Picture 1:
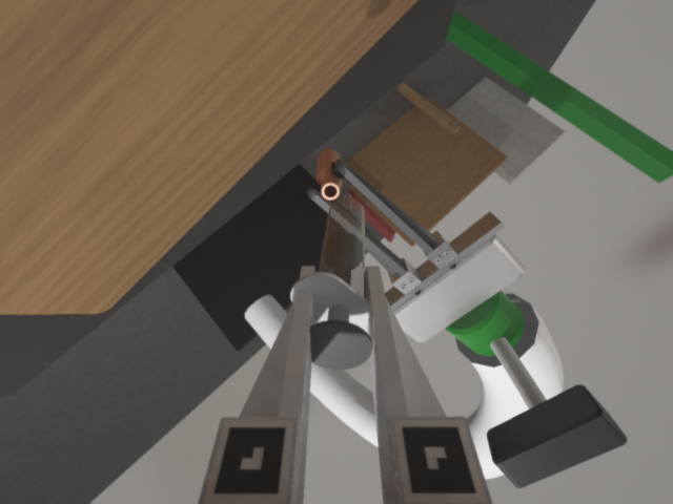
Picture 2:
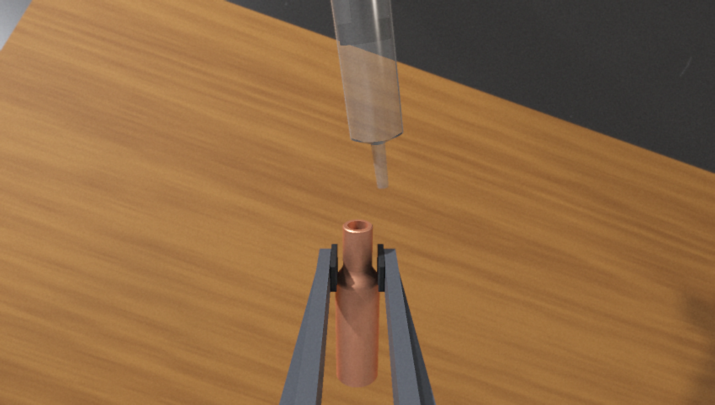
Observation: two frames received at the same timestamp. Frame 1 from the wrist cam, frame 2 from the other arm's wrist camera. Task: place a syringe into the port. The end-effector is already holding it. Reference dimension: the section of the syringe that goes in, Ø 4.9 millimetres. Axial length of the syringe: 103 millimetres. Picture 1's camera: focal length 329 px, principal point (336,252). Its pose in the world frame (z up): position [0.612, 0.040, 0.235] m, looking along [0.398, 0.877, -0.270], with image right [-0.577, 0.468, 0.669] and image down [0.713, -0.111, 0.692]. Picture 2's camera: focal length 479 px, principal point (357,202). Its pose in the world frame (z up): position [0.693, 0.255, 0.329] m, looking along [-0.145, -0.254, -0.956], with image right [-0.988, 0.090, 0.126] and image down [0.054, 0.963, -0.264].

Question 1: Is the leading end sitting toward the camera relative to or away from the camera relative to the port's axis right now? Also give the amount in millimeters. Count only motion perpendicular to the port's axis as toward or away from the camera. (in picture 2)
toward, 4.2 mm
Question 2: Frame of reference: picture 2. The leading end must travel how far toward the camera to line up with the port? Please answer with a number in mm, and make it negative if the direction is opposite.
-4.2
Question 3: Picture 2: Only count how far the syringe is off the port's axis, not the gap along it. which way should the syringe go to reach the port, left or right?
left
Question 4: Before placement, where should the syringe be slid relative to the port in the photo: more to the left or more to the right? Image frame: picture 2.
It should be slid more to the left.
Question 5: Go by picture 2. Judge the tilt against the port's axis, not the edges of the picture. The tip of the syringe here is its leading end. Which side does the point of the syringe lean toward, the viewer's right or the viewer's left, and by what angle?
The viewer's right, 8°
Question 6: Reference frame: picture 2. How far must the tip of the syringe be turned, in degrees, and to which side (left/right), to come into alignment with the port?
8 degrees, left
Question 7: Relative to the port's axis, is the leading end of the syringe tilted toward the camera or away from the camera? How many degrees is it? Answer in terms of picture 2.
0°
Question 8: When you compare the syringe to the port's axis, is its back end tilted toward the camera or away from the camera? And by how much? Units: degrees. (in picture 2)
0°
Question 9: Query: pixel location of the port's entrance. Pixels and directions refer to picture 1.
(330,191)
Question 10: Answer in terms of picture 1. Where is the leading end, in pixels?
(347,196)
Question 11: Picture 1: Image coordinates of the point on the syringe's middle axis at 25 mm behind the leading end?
(346,219)
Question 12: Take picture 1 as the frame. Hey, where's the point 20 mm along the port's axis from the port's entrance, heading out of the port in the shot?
(331,204)
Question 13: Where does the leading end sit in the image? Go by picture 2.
(383,186)
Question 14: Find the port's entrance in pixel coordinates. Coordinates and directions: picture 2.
(357,225)
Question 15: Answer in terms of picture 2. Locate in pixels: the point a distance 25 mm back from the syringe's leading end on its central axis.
(374,117)
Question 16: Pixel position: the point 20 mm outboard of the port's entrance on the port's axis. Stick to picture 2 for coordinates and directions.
(357,175)
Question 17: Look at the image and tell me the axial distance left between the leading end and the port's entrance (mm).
17.2 mm
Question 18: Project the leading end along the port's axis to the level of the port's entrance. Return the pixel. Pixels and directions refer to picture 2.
(381,230)
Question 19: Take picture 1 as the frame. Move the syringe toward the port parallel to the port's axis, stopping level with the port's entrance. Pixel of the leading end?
(346,186)
